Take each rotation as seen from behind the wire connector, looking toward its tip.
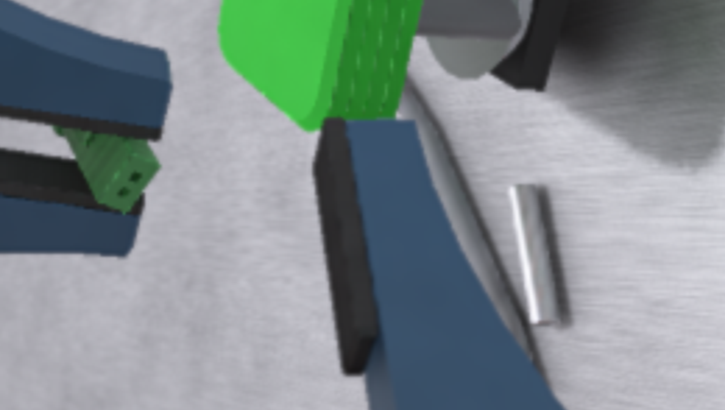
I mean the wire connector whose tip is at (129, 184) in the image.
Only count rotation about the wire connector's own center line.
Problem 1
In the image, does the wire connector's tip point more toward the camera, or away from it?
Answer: Toward

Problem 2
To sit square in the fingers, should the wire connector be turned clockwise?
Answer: Yes

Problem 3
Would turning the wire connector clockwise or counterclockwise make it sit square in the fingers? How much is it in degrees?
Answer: Clockwise, 24°
